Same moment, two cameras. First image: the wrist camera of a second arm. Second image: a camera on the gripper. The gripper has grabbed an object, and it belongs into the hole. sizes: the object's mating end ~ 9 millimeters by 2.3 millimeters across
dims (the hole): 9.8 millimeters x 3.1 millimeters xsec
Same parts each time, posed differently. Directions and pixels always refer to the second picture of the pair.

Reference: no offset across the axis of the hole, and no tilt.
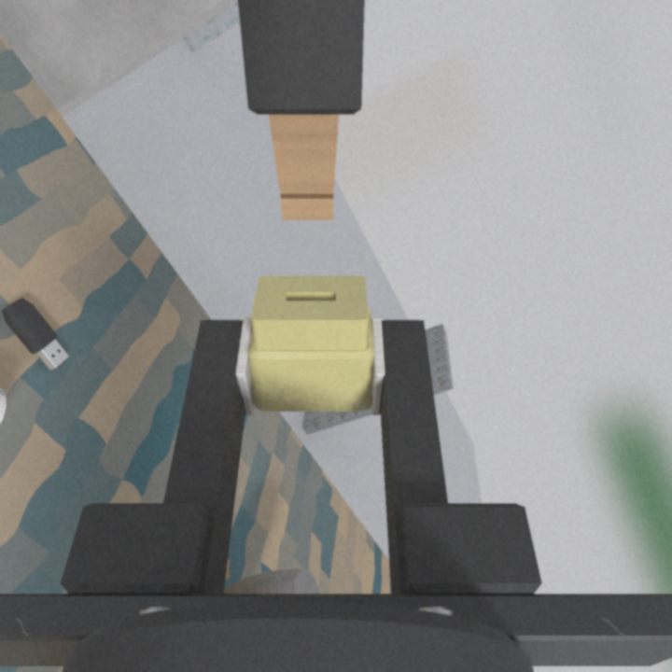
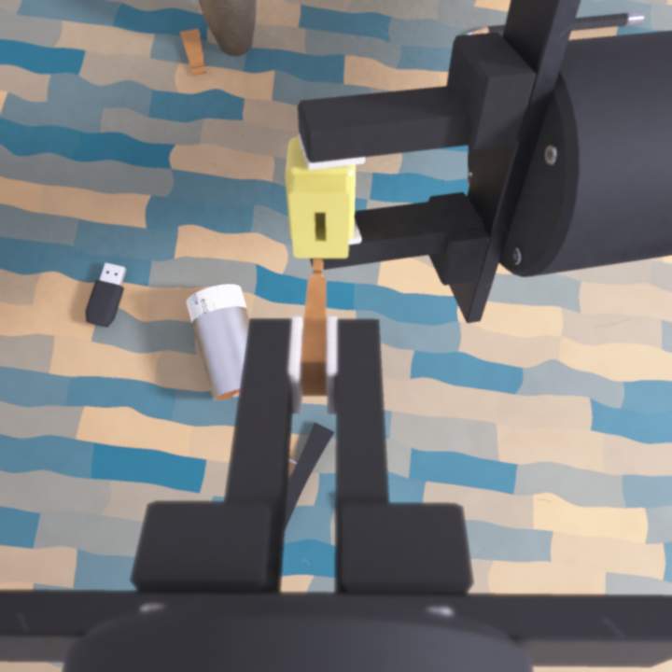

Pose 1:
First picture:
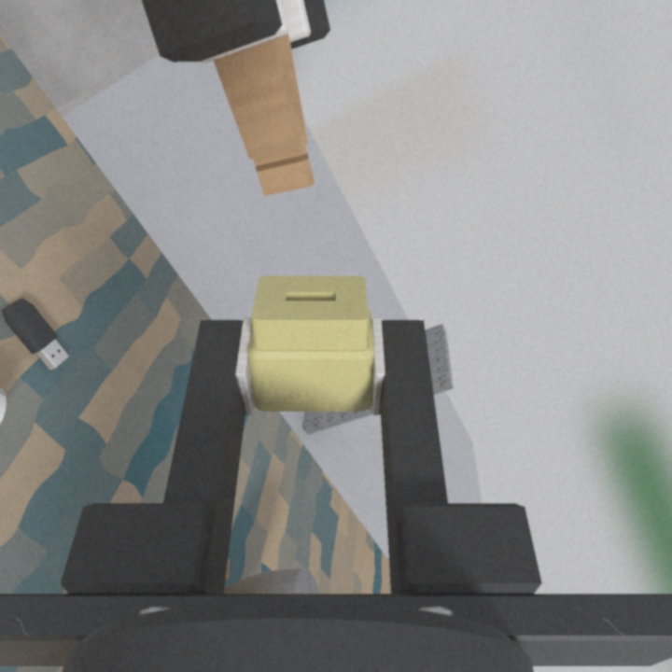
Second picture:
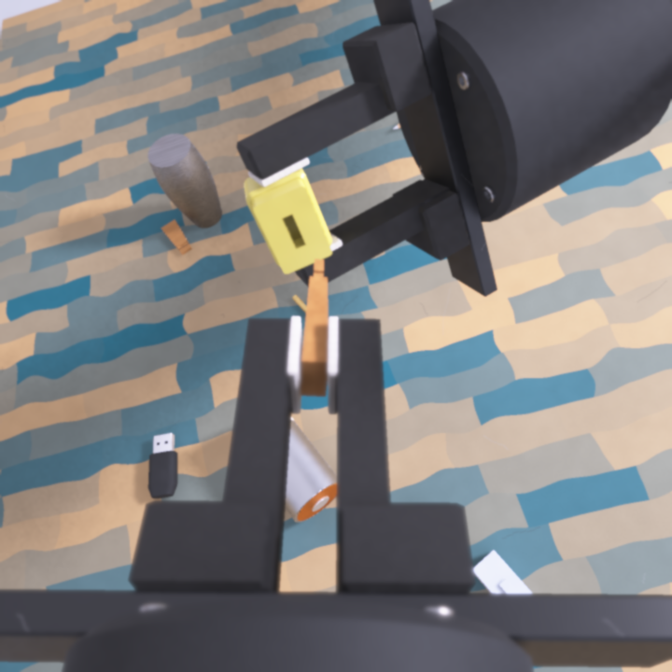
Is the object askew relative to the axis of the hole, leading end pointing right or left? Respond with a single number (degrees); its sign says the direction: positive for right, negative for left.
+15
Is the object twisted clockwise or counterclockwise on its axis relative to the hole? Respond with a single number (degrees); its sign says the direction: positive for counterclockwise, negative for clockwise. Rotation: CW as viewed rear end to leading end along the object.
-23
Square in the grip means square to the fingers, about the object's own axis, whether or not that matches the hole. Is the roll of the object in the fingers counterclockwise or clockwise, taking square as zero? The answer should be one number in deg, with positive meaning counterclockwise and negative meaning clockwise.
-4
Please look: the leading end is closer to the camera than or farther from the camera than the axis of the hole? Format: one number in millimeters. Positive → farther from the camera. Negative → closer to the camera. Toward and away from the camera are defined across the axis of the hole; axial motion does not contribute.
+2.7
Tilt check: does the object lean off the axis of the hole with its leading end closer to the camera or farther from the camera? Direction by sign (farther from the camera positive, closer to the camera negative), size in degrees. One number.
-16
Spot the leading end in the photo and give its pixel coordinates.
(318, 272)
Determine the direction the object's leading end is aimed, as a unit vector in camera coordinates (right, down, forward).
[0.01, -0.77, 0.63]
